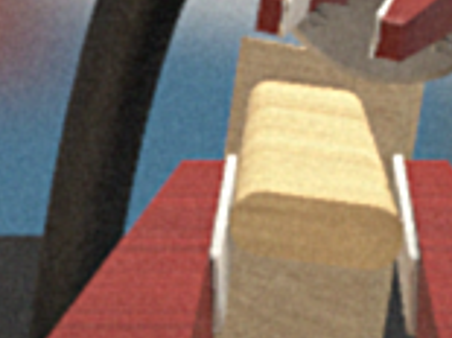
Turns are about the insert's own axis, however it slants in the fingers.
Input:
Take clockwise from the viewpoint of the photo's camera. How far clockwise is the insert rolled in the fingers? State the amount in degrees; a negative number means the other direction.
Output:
8.1

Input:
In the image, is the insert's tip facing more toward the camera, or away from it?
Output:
Away

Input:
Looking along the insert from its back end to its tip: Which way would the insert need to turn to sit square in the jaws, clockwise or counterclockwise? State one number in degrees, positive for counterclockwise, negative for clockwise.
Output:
8.1
